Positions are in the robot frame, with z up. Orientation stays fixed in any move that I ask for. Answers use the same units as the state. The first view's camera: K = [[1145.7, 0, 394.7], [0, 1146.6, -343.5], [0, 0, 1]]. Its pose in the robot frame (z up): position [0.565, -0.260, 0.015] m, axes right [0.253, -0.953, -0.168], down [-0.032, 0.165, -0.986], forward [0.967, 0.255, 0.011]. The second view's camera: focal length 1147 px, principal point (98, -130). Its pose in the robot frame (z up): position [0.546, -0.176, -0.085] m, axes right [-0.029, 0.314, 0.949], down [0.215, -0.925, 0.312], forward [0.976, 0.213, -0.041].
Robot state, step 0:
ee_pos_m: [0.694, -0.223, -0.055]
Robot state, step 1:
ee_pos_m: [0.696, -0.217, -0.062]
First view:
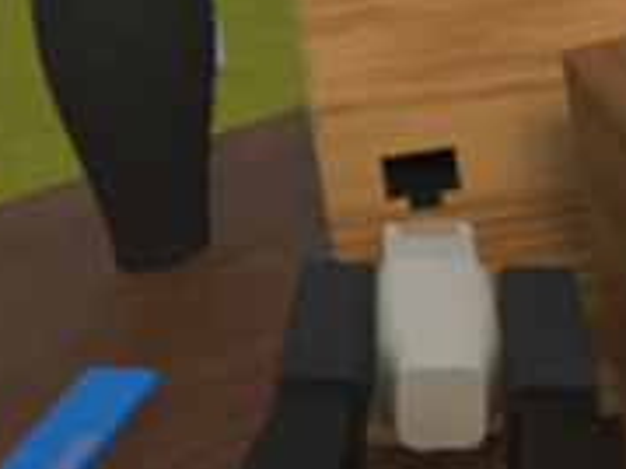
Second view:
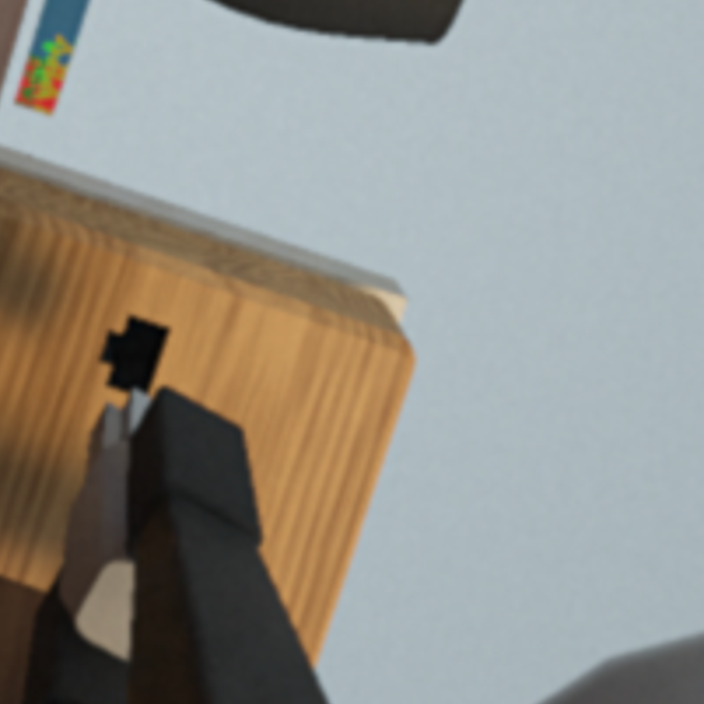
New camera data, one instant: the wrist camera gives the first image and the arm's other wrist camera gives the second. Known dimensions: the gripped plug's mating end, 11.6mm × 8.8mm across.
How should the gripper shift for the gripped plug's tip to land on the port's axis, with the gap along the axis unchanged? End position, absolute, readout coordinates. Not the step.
[0.696, -0.216, -0.062]
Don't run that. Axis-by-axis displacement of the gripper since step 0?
[0.002, 0.006, -0.007]
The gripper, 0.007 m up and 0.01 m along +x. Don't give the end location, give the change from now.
[0.010, 0.000, 0.007]
